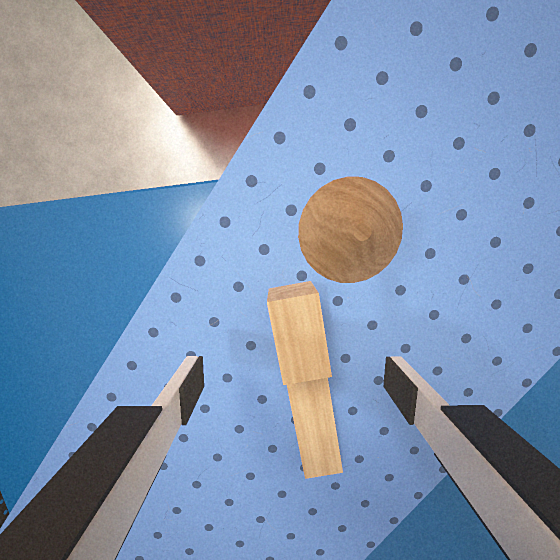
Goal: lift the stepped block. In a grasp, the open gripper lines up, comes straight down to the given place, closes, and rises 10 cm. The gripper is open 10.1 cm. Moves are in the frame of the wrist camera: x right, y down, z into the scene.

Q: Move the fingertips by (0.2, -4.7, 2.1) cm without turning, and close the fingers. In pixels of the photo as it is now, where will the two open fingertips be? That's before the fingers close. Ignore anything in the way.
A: (216, 286) and (374, 286)

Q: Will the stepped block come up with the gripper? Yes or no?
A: Yes

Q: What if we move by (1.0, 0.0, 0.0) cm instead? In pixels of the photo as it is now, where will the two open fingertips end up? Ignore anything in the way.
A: (221, 371) and (401, 371)

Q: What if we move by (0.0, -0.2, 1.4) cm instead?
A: (210, 359) and (374, 359)

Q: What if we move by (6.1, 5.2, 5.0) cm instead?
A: (304, 417) and (437, 416)

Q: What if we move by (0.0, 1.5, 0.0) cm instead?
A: (203, 397) and (384, 397)

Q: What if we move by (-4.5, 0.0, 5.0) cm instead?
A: (163, 347) and (297, 347)

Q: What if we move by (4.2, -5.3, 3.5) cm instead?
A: (279, 277) and (423, 277)

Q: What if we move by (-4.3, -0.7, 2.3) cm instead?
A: (147, 347) and (303, 347)

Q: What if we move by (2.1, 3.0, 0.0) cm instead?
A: (241, 425) and (421, 424)
